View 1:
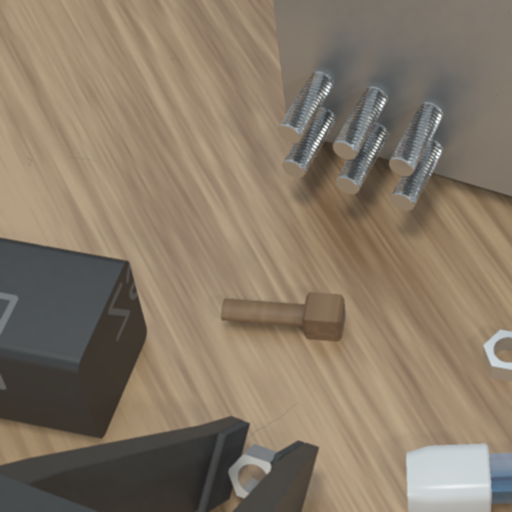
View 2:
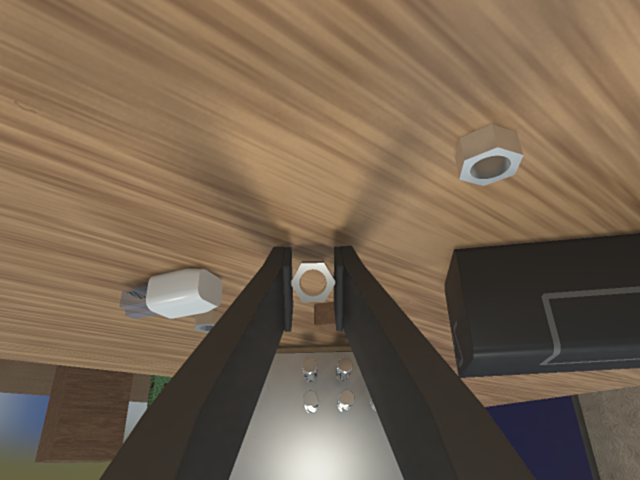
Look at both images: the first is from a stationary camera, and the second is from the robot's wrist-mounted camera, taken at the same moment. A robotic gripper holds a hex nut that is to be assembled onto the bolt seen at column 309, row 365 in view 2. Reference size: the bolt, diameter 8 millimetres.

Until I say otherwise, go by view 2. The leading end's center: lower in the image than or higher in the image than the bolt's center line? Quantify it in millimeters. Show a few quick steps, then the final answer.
Leading end at (313, 279), bolt at (309, 365)
Gap along the axis ≈ 92.7 mm
Pushed straight on, it lands at (314, 347)
Its miss has a component of 18.0 px up in the image
Scale that way ≈ 1.93 px/mm
Offset = 18.0 / 1.93 = 9.3 mm
Answer: higher, 9.3 mm

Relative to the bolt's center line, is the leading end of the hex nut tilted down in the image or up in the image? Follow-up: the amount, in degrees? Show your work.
Leading end at (313, 279)
10 mm back along its center line: (312, 284)
If it were straight, that would be at (313, 267)
The difference has a component of 15.2 px down in the image
At about 2.88 px/mm, that's 15.2 / 2.88 = 5.3 mm
Its tail end leans asin(5.3 / 10) = 32° that way, so its leading end points up in the image
Answer: up, 32°

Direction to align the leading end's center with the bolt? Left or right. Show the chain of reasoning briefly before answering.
Leading end at (313, 279), bolt at (309, 365)
Gap along the axis ≈ 92.7 mm
Pushed straight on, it lands at (314, 347)
Its miss has a component of 4.2 px right
Scale that way ≈ 1.93 px/mm
Offset = 4.2 / 1.93 = 2.2 mm
Answer: left
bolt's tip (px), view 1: (401, 202)
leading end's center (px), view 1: (263, 467)
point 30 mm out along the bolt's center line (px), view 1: (362, 276)
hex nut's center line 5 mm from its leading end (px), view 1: (255, 476)
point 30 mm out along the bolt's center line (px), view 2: (309, 351)
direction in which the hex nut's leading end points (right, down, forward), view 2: [0.00, -0.09, 1.00]
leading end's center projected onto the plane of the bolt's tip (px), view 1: (395, 219)
